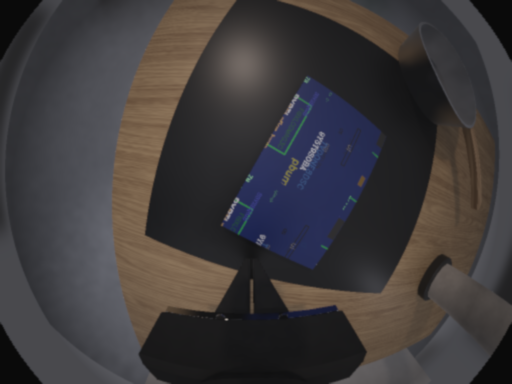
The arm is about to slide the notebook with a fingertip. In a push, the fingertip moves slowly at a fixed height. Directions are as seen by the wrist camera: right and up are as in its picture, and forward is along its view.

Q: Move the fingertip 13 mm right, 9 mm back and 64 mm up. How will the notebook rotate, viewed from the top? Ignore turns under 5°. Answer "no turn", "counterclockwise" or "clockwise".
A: clockwise

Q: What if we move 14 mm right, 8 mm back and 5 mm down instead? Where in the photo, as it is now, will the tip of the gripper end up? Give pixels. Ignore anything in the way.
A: (266, 271)

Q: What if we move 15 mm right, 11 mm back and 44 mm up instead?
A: (269, 218)

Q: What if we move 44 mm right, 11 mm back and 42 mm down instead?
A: (297, 304)

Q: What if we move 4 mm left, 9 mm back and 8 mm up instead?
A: (246, 259)
